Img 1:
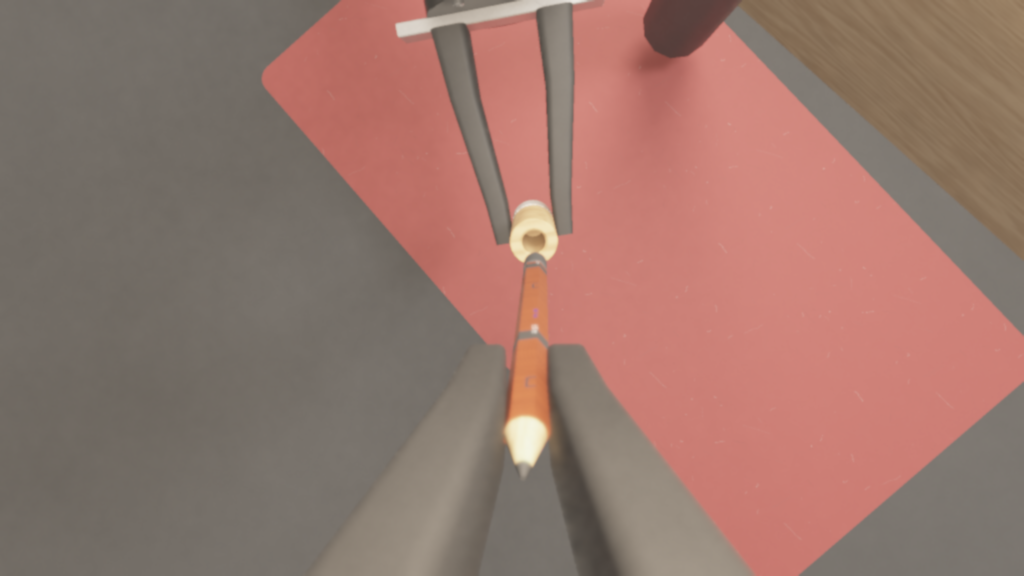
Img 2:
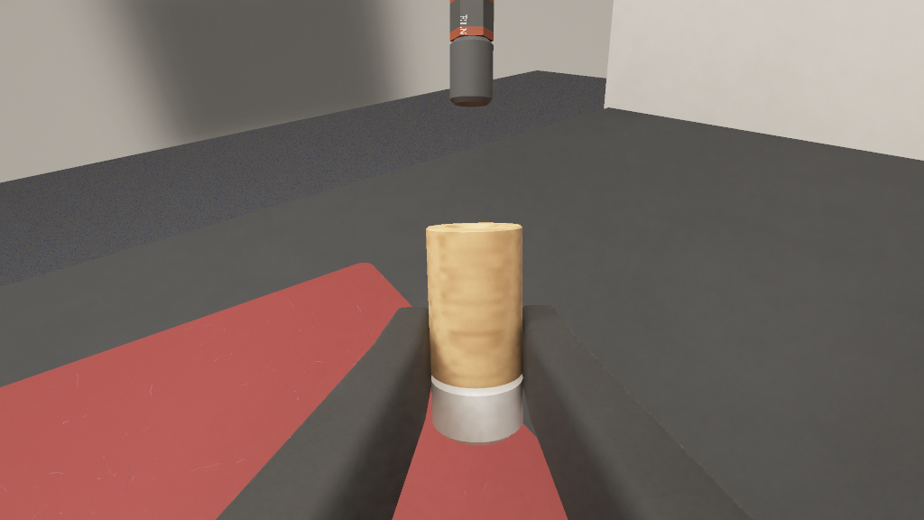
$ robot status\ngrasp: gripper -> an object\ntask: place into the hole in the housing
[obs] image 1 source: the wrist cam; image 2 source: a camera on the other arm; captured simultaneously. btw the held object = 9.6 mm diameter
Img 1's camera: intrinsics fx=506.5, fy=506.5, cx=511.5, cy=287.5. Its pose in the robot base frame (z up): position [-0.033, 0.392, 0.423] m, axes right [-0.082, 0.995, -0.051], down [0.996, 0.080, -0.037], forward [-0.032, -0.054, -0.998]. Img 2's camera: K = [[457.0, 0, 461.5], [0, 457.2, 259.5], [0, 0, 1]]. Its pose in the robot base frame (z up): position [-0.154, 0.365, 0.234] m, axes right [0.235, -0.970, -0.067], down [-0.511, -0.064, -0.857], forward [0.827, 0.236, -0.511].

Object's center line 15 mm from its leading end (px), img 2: [471, 32]
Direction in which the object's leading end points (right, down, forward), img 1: [0.06, -0.32, 0.94]
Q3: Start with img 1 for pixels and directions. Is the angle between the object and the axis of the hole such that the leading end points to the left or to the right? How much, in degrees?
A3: Right, 2°
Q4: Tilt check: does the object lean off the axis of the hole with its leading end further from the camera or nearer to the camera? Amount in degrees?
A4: Further, 1°
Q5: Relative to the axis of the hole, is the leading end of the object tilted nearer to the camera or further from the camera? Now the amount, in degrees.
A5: Further, 1°
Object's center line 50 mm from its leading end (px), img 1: [532, 304]
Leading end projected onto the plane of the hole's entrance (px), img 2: [473, 225]
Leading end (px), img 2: [471, 104]
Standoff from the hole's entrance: 27.3 mm
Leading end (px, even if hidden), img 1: [535, 262]
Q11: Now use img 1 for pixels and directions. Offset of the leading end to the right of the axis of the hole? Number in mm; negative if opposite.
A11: 0.3
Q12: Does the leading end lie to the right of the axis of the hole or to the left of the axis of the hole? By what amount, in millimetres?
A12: Right, 0.3 mm
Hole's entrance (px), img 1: [533, 242]
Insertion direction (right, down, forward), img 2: [0.02, 0.99, 0.15]
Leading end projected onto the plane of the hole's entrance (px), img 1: [534, 245]
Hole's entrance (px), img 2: [473, 226]
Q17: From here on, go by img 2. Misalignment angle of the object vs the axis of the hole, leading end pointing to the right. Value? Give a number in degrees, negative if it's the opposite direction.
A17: -2
